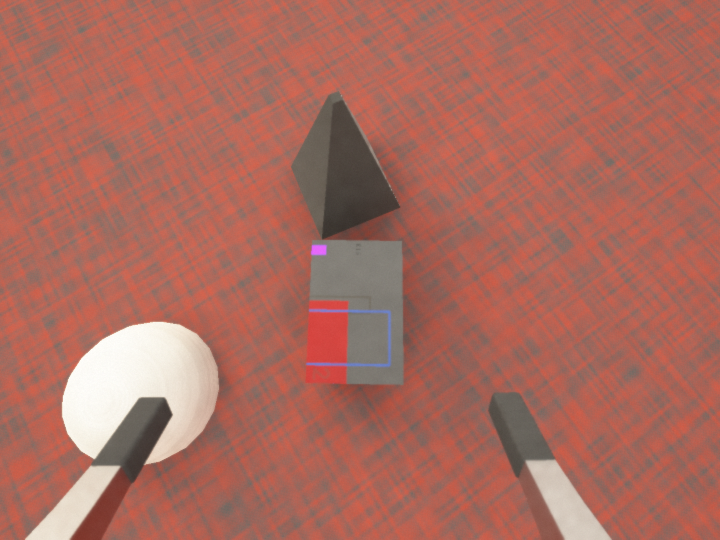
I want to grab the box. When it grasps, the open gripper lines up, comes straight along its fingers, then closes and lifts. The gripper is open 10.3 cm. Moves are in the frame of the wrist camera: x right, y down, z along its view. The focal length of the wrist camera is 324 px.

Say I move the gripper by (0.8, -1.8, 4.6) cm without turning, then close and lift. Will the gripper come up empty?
No

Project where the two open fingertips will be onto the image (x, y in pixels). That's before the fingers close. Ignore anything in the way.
(246, 325) and (467, 322)

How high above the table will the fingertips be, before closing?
3.0 cm

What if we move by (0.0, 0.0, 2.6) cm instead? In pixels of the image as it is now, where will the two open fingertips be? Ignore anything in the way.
(208, 378) and (463, 375)

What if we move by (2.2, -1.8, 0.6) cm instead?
(244, 347) and (546, 343)

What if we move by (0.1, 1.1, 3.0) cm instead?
(214, 402) and (462, 399)

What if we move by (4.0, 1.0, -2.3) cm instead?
(274, 482) and (682, 476)
